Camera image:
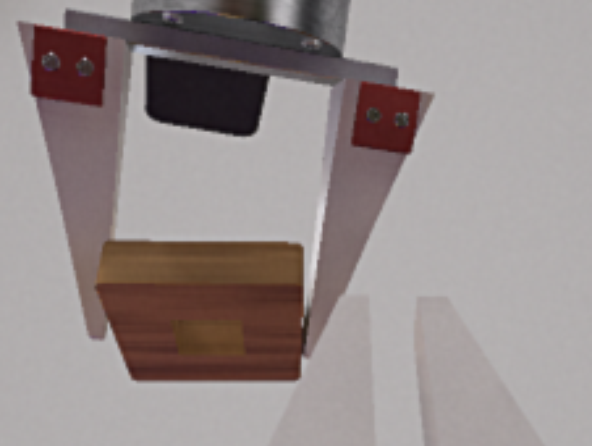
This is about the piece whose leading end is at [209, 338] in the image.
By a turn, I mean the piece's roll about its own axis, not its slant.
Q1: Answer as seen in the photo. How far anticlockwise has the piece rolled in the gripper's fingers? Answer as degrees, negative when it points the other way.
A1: 10
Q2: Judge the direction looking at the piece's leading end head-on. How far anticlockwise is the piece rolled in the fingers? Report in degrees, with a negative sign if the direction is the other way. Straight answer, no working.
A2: 10
